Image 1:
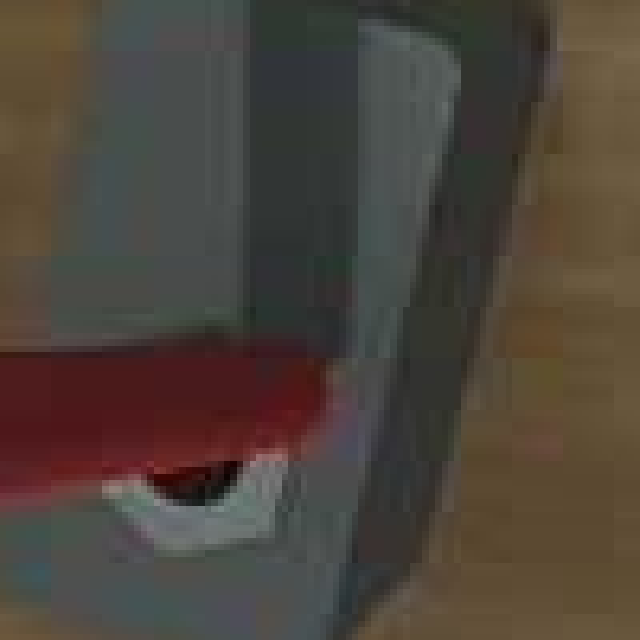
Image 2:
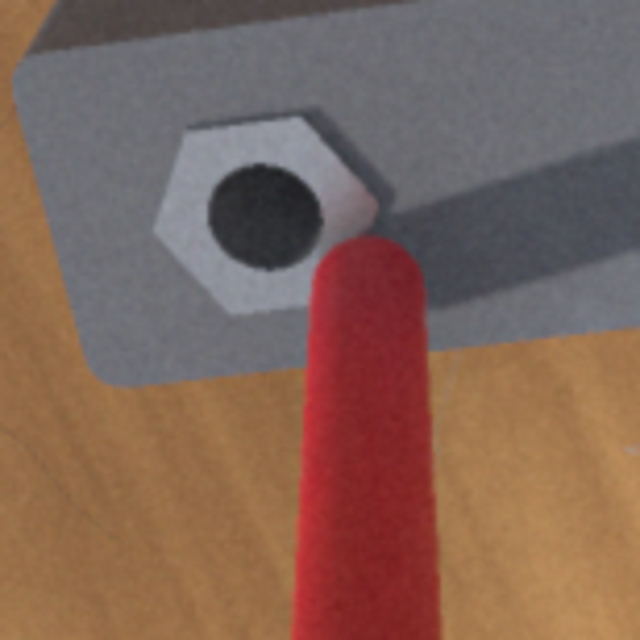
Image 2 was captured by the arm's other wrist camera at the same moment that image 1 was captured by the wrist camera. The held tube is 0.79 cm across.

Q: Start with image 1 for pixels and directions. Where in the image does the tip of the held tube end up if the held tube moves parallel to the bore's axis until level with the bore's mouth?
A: [284, 386]
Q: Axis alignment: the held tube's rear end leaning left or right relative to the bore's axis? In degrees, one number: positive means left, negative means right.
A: 5
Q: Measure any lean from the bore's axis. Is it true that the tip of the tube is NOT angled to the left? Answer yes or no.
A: yes
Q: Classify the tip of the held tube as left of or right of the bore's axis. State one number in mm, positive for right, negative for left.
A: 7.0
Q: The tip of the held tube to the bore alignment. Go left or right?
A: Left
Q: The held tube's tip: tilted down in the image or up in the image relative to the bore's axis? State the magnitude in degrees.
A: 11° down
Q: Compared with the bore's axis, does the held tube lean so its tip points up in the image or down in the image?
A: Down
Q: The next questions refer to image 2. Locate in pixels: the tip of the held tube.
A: [367, 290]
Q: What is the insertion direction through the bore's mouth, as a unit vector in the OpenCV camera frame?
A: [0.10, -0.50, 0.86]
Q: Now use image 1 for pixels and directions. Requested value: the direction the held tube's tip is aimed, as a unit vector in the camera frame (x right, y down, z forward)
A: [0.23, 0.01, 0.97]
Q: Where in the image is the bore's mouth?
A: [189, 449]
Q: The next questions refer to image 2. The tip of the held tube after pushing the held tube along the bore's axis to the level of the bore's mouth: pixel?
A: [371, 279]
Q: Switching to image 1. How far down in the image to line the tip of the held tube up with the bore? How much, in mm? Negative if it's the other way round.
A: 4.7
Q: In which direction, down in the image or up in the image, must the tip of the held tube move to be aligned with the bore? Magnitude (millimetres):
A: 4.7 mm down
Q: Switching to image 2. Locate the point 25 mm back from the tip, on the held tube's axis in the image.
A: [367, 415]
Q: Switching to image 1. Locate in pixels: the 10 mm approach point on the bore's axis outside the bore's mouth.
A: [128, 490]
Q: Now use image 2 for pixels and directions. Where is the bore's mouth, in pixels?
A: [265, 217]
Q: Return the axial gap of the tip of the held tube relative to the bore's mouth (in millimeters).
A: 1.8
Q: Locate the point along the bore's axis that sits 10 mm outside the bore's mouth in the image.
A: [240, 283]
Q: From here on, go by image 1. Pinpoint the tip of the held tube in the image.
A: [274, 393]
